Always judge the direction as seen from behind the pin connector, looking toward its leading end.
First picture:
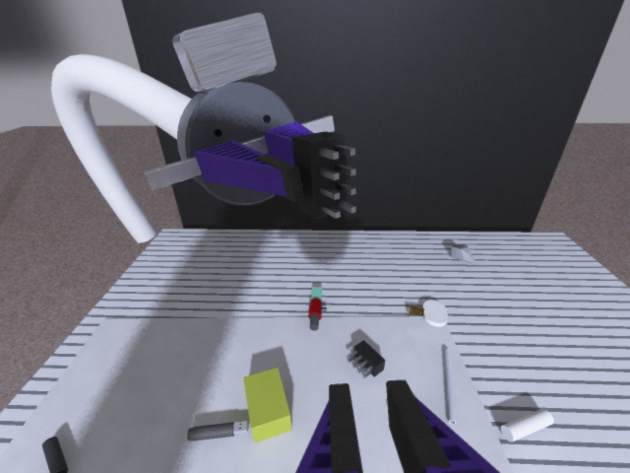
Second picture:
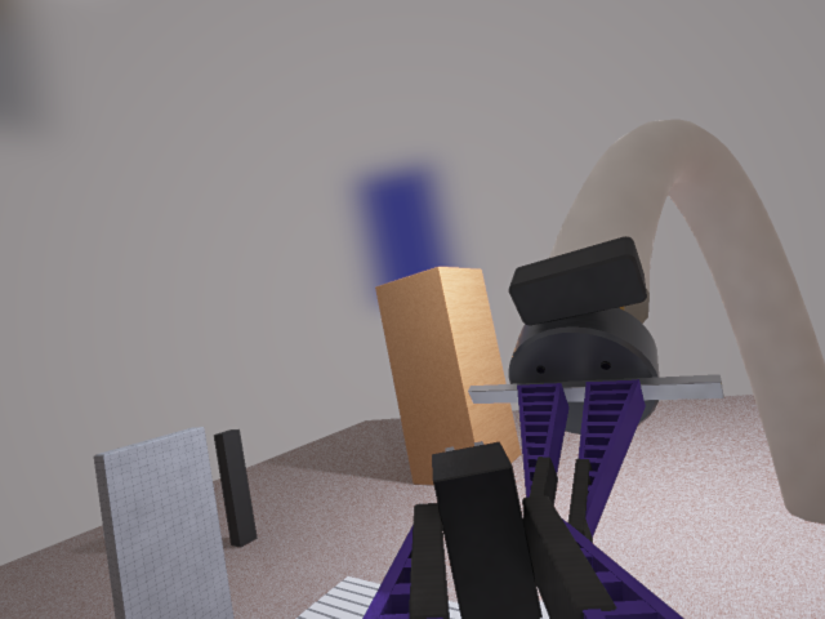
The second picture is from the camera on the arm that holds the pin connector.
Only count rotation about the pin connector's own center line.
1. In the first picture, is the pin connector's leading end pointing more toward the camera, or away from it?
Toward

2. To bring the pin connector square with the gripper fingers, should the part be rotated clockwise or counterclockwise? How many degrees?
7 degrees clockwise
